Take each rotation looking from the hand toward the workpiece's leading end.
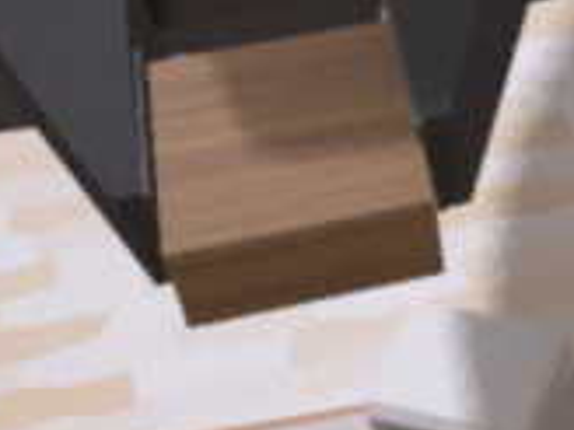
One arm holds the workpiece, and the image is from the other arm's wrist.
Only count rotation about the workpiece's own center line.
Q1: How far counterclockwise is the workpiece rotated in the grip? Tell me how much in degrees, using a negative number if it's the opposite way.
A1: 5

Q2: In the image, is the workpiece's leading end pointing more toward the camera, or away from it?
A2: toward
